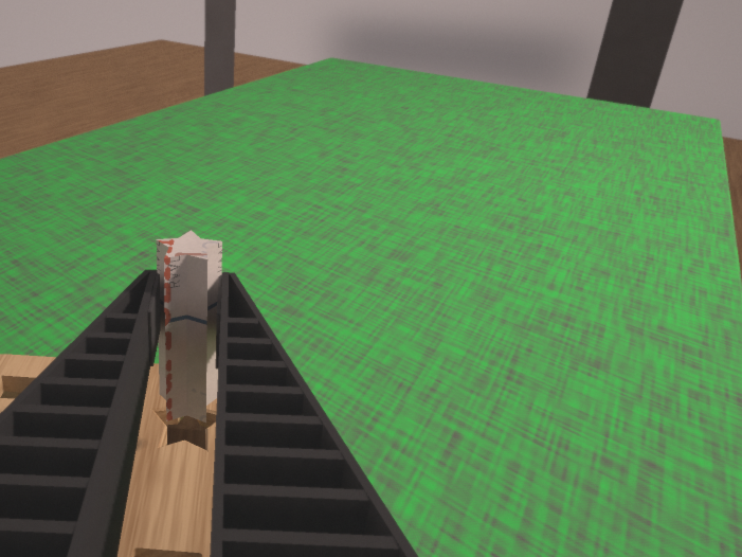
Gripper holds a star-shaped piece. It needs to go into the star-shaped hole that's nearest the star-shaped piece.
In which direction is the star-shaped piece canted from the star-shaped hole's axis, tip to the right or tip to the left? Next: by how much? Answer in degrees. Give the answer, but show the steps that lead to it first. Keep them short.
Tip at [188, 402]
30 mm back along its center line: [188, 301]
If it were straight, that would be at [188, 307]
The difference has a component of 0.1 px to the right
At about 4.1 px/mm, that's 0.1 / 4.1 = 0.0 mm
Its upper end leans asin(0.0 / 30) = 0° that way
=> 0°
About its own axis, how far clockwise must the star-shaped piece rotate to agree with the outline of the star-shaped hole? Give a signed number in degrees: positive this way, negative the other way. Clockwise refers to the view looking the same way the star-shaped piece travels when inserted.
+2
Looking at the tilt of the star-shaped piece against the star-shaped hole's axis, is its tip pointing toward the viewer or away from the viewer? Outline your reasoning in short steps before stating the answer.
If it were straight, the star-shaped piece would be seen about 44° from end-on
It's seen about 49° from end-on
Its upper end leans 49 - 44 = 5° away from the viewer, so its tip points toward the viewer
=> toward
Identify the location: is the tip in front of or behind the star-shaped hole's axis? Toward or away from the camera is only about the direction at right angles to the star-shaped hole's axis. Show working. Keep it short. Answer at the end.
Tip at [188, 402], star-shaped hole at [187, 421]
Gap along the axis ≈ 16.8 mm
Pushed straight in, it lands at [188, 449]
Its miss has a component of 28.2 px toward the viewer
Scale that way ≈ 3.01 px/mm
Offset = 28.2 / 3.01 = 9.4 mm
=> in front
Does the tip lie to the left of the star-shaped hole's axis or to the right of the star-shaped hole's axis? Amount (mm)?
0.4 mm right
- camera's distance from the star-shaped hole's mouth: 17.7 cm
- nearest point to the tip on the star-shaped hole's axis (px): [186, 375]
